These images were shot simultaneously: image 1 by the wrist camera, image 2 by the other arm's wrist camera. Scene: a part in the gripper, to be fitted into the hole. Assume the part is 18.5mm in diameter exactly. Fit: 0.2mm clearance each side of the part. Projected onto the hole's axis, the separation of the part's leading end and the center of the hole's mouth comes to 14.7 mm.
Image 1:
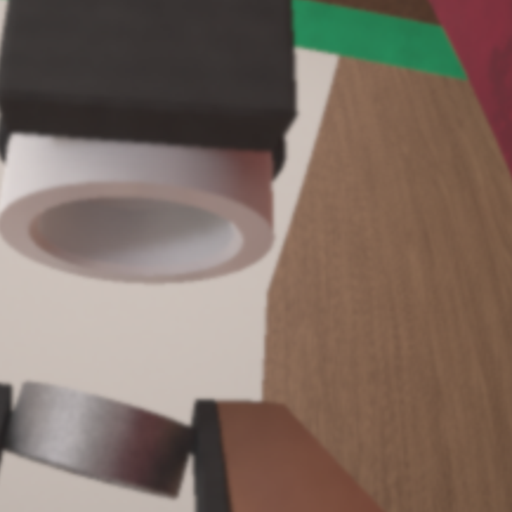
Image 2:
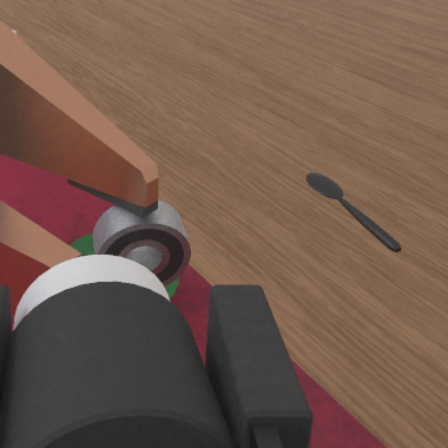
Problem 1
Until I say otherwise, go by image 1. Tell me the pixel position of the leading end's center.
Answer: (108, 410)

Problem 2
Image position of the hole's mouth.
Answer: (135, 241)

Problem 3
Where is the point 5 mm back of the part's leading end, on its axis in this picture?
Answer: (95, 455)

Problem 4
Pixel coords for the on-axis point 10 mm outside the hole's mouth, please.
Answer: (128, 343)

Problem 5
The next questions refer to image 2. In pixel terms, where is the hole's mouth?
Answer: (93, 323)

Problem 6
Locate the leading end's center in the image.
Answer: (143, 259)

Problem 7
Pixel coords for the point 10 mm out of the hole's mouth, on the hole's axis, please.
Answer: (88, 284)

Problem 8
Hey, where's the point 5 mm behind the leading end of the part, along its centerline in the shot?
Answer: (139, 240)

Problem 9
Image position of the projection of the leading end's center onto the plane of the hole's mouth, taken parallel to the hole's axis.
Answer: (160, 311)

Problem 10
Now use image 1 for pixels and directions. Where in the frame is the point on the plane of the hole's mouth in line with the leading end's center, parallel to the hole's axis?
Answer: (119, 276)

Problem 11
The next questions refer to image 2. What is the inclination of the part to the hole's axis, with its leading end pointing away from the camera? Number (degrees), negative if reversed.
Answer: 11

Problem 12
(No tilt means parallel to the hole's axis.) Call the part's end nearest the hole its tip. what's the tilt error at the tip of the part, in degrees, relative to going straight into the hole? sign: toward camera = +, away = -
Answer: -11°

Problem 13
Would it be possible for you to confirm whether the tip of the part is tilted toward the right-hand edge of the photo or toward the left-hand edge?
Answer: It is tilted toward the left-hand edge.

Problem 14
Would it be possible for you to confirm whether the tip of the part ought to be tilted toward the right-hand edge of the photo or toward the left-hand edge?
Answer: It ought to be tilted toward the right-hand edge.
